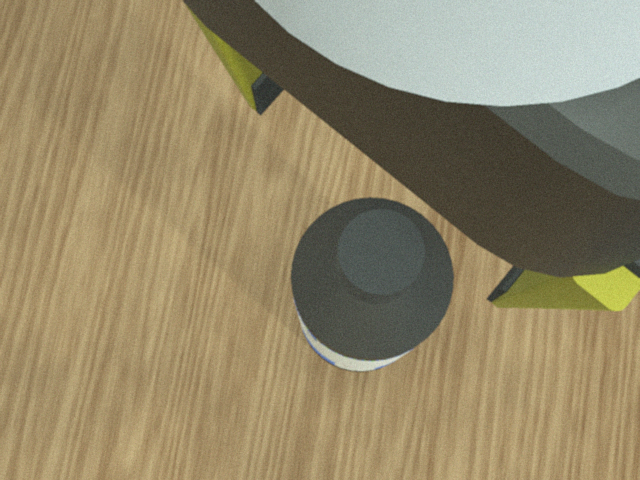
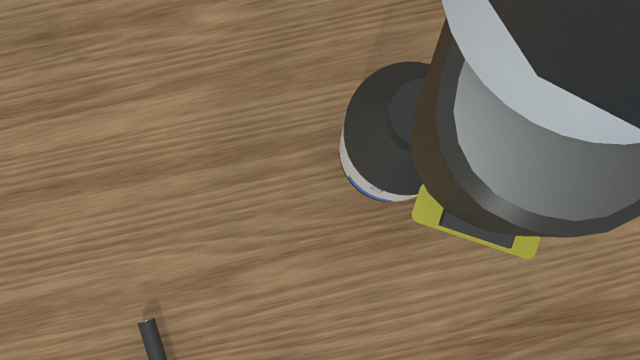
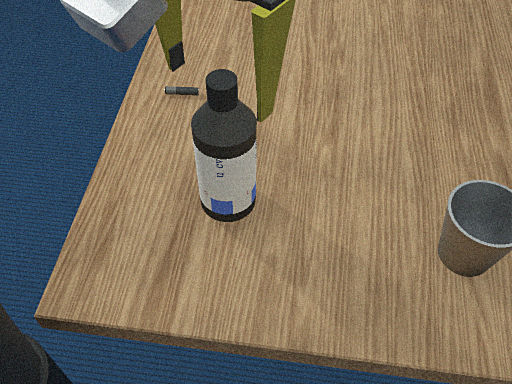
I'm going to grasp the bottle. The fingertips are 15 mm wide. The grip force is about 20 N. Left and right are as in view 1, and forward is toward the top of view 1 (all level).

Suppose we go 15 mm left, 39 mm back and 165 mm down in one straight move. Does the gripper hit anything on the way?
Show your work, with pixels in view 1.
Path of the gripper's tip: (385, 187) to (333, 346)
Height above the table: 181 mm to 15 mm
After 117 mm, the body of the gripper hits the bottle at (344, 273).
Answer: Yes
